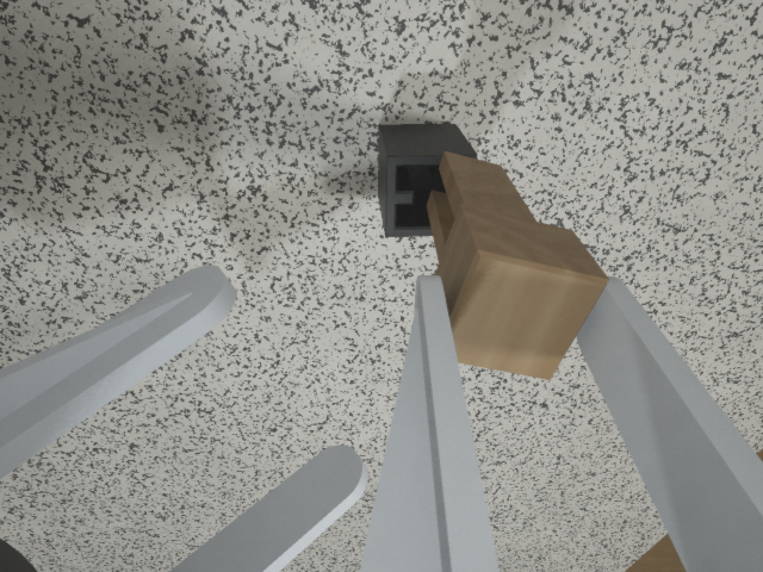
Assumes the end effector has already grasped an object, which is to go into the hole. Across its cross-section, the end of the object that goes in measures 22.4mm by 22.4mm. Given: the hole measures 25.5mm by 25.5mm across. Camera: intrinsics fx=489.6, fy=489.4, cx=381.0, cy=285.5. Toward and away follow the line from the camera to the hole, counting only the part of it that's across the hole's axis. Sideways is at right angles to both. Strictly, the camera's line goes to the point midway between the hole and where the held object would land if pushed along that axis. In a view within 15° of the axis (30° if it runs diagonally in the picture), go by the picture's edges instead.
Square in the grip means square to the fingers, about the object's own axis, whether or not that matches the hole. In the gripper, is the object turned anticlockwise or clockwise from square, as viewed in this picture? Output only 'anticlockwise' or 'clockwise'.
clockwise
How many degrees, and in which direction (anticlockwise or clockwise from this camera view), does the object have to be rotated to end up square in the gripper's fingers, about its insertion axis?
13.5°, anticlockwise
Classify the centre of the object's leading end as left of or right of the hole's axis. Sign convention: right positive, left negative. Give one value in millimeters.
13
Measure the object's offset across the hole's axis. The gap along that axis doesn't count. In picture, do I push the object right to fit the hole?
No
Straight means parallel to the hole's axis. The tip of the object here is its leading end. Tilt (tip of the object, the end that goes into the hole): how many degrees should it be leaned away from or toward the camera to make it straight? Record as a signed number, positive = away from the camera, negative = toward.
-3.3°
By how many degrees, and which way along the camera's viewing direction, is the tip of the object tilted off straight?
3.3° away from the camera
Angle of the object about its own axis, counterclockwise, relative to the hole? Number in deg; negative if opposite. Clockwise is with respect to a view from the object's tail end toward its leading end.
-13.6
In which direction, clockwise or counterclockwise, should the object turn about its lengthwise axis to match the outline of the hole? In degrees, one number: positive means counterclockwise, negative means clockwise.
13.6
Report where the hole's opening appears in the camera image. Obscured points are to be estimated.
(429, 198)
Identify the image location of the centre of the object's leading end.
(462, 185)
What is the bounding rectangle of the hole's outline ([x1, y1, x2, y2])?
[396, 166, 464, 228]
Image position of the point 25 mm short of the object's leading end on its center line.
(473, 212)
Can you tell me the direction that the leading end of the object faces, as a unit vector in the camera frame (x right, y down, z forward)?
[-0.01, -0.54, 0.84]
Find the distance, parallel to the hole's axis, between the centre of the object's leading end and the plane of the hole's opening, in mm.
1 mm
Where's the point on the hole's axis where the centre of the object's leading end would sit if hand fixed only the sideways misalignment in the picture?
(430, 199)
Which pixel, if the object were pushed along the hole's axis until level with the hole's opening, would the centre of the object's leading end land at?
(462, 184)
